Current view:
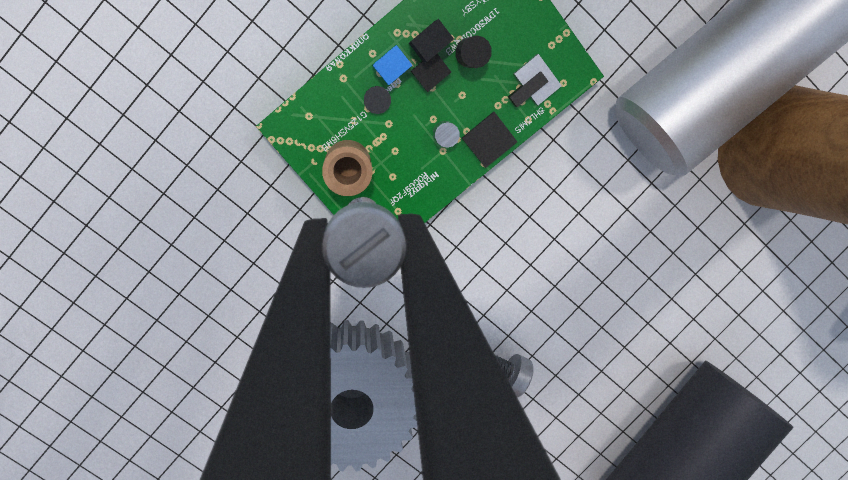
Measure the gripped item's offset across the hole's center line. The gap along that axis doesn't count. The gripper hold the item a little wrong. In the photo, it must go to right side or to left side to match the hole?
Left side
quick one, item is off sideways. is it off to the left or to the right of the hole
to the right
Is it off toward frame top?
No
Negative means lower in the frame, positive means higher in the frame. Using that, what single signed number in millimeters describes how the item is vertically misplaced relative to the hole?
-1.3 mm
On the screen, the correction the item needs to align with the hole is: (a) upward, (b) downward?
(a) upward
